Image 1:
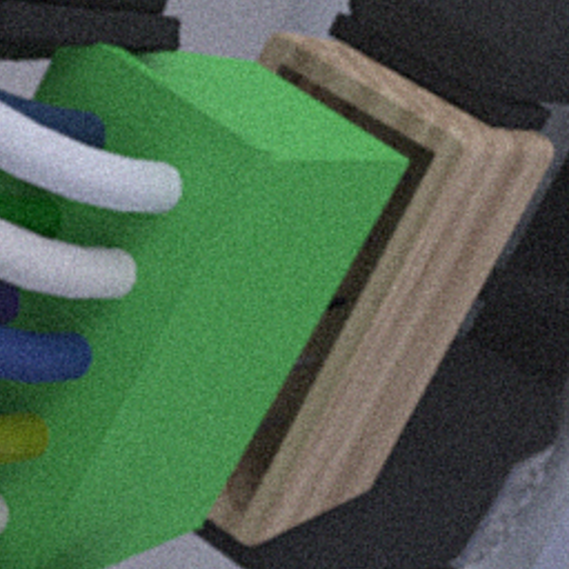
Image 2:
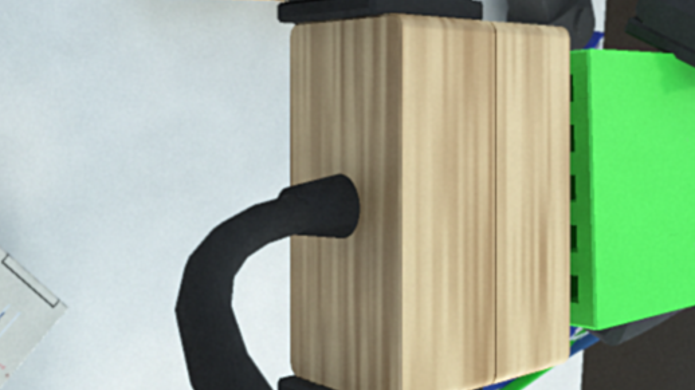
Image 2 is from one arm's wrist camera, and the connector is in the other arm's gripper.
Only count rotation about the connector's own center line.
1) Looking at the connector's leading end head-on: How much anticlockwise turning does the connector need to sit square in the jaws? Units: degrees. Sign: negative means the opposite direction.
-31
